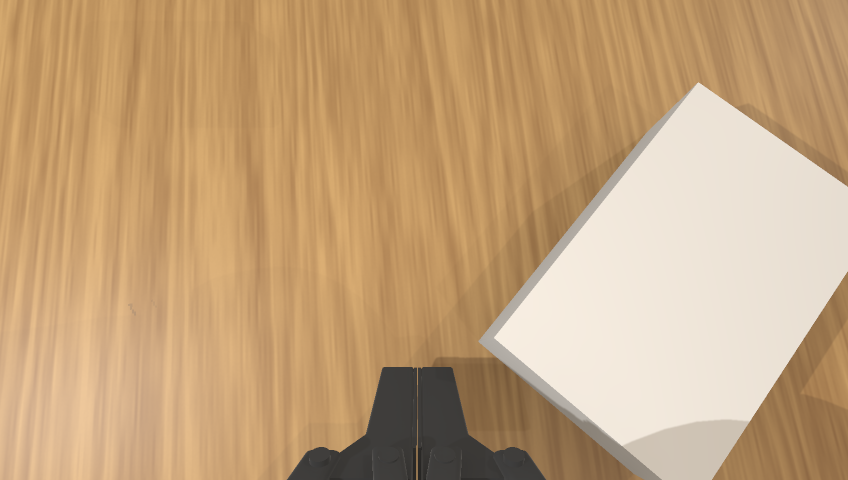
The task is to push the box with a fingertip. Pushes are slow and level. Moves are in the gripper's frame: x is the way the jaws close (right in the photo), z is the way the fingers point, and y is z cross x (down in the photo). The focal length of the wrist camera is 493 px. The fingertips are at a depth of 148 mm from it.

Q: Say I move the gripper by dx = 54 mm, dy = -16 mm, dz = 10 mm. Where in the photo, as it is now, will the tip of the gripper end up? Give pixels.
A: (590, 333)

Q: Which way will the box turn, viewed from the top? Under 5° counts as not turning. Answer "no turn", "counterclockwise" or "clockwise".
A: no turn

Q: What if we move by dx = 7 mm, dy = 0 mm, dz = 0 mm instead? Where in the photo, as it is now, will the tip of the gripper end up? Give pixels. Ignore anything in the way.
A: (439, 394)
